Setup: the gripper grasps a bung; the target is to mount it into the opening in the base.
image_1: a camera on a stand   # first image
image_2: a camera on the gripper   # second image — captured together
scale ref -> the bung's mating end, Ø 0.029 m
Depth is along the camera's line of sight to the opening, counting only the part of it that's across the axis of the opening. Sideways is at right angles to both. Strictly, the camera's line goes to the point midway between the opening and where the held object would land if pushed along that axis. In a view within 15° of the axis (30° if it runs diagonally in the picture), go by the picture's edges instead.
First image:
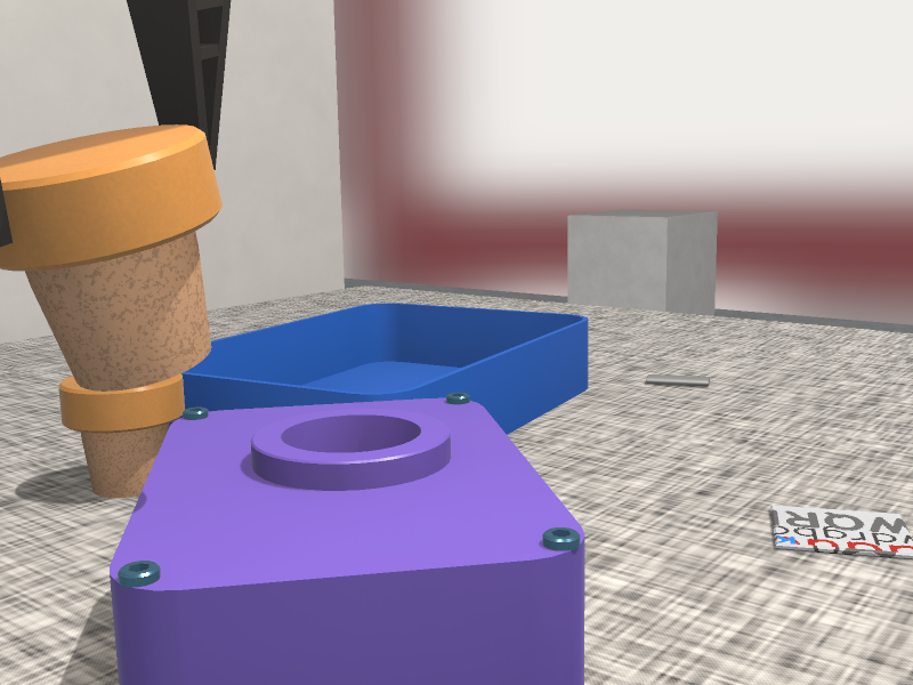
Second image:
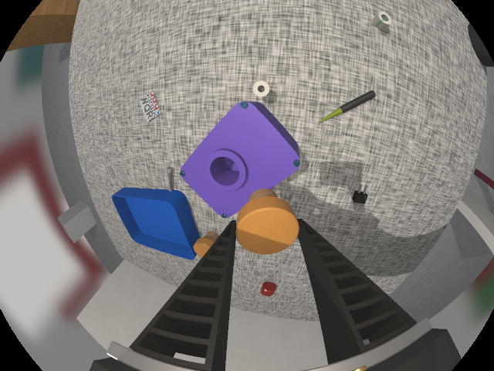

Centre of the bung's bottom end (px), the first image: (144, 361)
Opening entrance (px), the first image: (351, 432)
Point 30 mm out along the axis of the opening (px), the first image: (346, 292)
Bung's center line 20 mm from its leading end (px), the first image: (114, 257)
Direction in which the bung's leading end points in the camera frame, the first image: [0.14, 0.91, 0.38]
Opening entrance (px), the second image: (224, 171)
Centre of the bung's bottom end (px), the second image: (263, 201)
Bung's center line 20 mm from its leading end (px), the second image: (265, 216)
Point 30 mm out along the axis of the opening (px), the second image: (210, 186)
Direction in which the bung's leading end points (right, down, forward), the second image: [0.01, -0.45, 0.89]
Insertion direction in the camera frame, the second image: [0.25, -0.45, 0.86]
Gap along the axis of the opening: 21.5 mm
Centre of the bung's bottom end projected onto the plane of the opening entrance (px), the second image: (267, 189)
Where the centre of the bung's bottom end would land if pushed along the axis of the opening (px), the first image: (153, 474)

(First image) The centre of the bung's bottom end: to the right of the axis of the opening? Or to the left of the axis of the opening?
Left

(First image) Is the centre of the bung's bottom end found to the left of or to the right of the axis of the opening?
Left

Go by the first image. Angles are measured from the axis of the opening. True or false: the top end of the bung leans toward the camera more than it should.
True

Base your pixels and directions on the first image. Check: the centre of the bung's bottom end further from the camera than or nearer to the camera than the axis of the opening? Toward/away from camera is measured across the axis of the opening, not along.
Nearer

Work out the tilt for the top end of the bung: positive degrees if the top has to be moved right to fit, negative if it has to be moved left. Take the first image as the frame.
+10°

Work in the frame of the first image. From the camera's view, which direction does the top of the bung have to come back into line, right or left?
Right

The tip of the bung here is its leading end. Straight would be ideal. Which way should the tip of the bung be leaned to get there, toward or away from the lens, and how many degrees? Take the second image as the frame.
Toward the lens, 8°
